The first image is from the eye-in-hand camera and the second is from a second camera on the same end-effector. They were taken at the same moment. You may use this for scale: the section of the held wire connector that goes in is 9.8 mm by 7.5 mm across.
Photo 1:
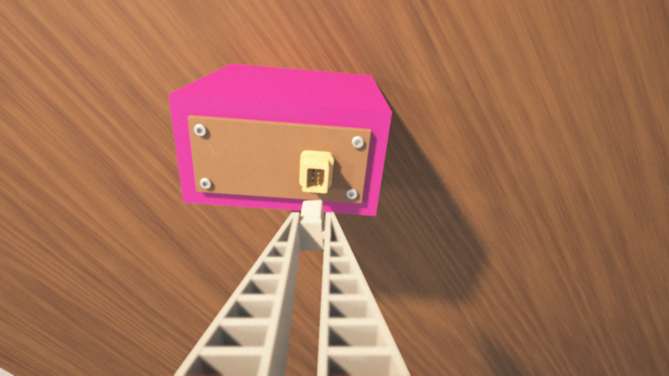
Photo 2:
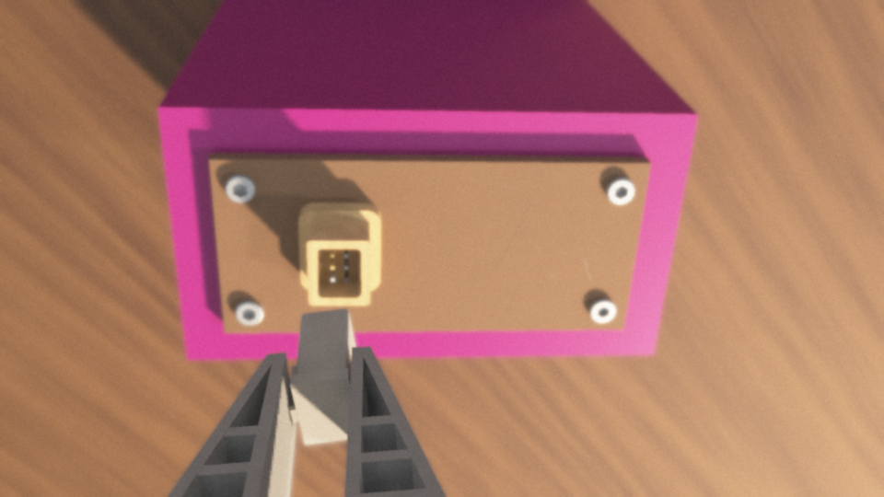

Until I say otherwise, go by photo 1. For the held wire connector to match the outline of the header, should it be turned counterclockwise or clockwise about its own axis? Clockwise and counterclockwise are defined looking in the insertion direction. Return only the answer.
clockwise
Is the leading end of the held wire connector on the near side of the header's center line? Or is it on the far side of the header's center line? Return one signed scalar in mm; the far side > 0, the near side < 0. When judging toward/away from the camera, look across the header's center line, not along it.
3
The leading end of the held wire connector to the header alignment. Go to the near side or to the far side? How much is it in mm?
3 mm to the near side
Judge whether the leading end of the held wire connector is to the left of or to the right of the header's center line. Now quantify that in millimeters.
1 mm right
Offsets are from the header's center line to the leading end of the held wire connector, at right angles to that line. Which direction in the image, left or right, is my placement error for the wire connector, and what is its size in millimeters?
Right, 1 mm
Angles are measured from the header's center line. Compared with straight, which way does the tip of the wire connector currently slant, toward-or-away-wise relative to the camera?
Away from the camera
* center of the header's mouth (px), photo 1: (315, 178)
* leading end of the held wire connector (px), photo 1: (313, 211)
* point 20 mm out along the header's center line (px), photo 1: (312, 200)
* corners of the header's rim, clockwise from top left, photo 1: (306, 167), (325, 169), (323, 189), (305, 188)
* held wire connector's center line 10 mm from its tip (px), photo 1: (312, 224)
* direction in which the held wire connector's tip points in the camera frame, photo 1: [0.00, -0.42, 0.91]
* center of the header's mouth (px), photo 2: (339, 273)
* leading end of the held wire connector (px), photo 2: (329, 335)
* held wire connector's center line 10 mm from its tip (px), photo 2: (327, 375)
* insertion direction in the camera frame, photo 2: [-0.08, -0.47, 0.88]
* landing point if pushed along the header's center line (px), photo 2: (334, 261)
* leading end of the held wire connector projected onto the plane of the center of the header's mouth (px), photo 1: (316, 184)
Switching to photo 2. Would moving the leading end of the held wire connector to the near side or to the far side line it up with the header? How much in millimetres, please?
3 mm to the far side
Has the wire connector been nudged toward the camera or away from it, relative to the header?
Toward it
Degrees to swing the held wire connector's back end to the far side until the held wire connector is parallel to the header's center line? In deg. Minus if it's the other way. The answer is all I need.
-2.2
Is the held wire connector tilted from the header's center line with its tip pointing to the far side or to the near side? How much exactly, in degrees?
2.2° to the near side
